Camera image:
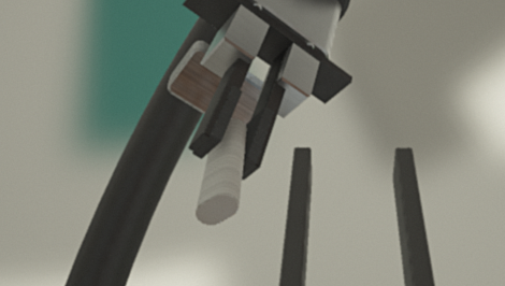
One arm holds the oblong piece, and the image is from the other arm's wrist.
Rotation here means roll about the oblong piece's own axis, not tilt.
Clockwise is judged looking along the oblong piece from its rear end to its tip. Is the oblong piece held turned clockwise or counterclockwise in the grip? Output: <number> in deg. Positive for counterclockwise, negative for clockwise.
20

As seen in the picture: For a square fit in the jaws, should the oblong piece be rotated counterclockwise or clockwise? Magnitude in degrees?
20° counterclockwise

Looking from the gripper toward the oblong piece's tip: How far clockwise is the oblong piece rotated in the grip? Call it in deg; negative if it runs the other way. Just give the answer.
-20

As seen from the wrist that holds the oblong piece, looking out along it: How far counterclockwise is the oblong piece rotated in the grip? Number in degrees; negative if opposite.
20
